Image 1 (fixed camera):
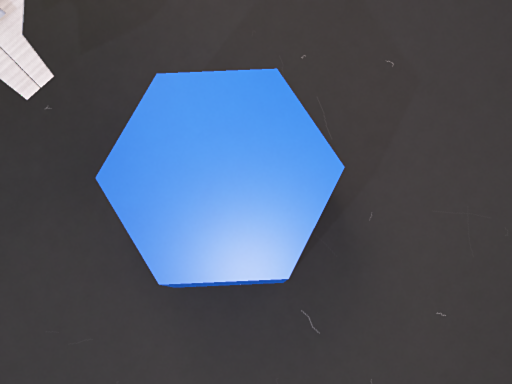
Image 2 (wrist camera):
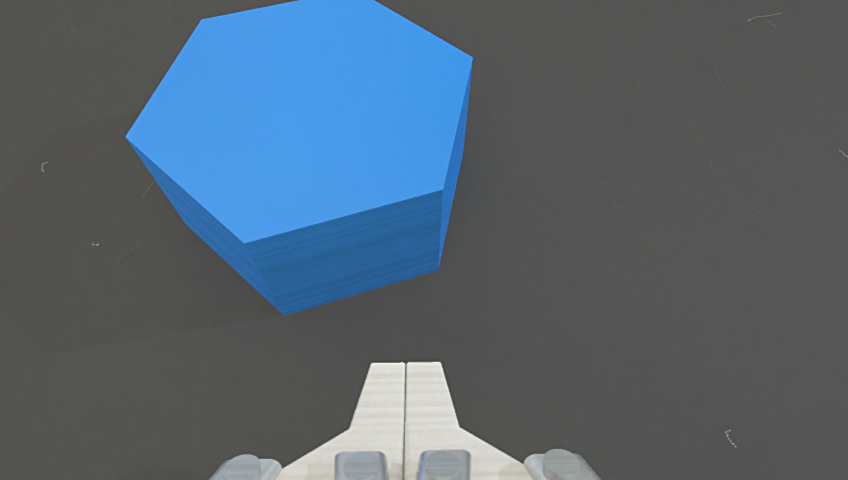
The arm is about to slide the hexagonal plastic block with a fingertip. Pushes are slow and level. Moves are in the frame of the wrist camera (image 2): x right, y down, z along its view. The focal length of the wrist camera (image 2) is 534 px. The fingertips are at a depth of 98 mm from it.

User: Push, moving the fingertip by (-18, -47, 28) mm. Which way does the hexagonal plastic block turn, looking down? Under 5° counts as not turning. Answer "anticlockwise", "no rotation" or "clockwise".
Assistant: no rotation
